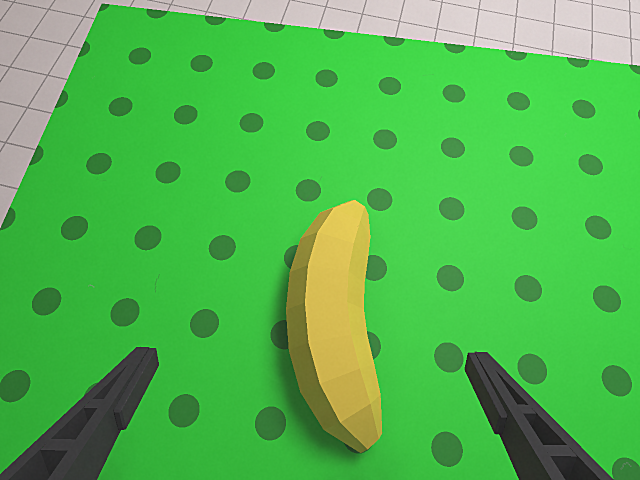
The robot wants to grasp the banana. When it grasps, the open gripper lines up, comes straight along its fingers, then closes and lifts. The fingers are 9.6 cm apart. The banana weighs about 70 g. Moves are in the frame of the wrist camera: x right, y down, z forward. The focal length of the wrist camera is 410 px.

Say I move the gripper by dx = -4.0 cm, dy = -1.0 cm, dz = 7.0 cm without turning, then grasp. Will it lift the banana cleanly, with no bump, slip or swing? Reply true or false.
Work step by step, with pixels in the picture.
Open fingertips: [133, 294] and [332, 298]
Their height above the table: 0.8 cm
Way in: a finger hits the banana at [340, 350].
Answer: false

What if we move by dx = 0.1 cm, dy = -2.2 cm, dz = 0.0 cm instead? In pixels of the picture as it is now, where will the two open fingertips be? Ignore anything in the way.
[160, 285] and [467, 290]

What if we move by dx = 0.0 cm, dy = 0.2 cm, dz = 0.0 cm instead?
[158, 362] and [465, 367]
